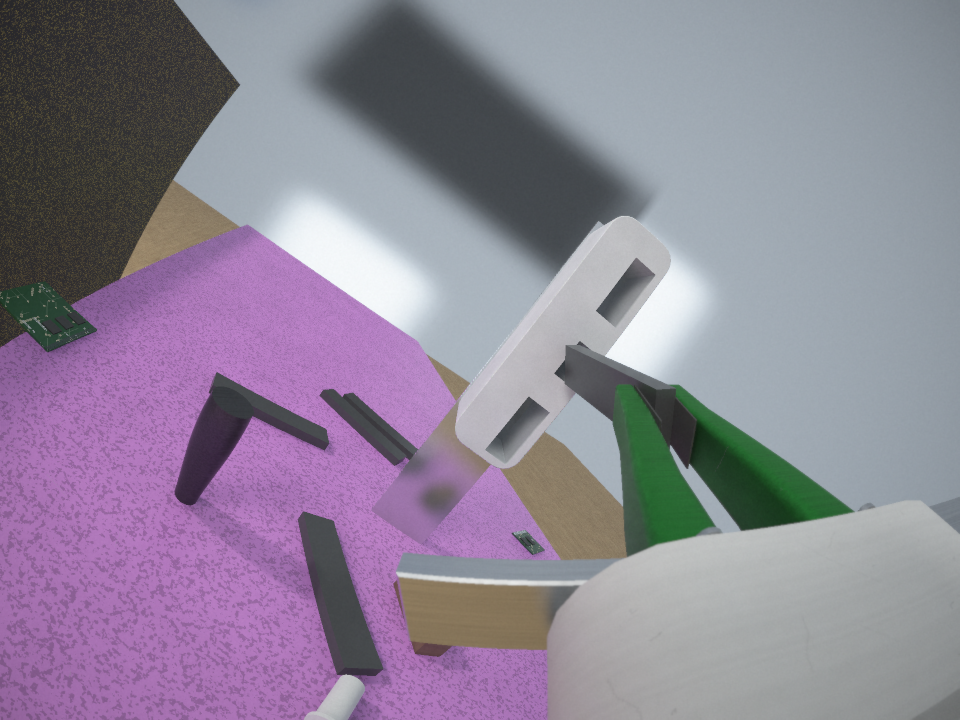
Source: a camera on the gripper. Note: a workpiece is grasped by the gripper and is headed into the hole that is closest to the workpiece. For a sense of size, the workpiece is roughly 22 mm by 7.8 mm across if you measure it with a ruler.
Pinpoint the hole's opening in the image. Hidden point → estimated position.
(573, 362)
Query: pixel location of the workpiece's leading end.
(571, 364)
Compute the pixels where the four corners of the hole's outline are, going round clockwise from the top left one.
(579, 340), (592, 350), (566, 383), (554, 373)
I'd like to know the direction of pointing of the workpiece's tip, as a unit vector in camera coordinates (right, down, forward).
[-0.10, -0.17, 0.98]
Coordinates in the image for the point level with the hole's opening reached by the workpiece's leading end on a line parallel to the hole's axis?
(571, 364)
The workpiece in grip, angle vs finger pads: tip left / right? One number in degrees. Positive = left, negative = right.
11
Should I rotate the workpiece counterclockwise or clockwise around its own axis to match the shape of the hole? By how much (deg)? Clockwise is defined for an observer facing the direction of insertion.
clockwise, 39°
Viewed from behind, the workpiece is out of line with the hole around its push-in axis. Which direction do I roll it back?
Clockwise
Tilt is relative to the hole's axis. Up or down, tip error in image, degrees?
Up 3°
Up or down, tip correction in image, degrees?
Down 3°
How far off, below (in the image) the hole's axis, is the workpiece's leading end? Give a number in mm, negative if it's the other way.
1.2
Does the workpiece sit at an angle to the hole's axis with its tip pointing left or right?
left
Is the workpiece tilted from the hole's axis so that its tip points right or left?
left
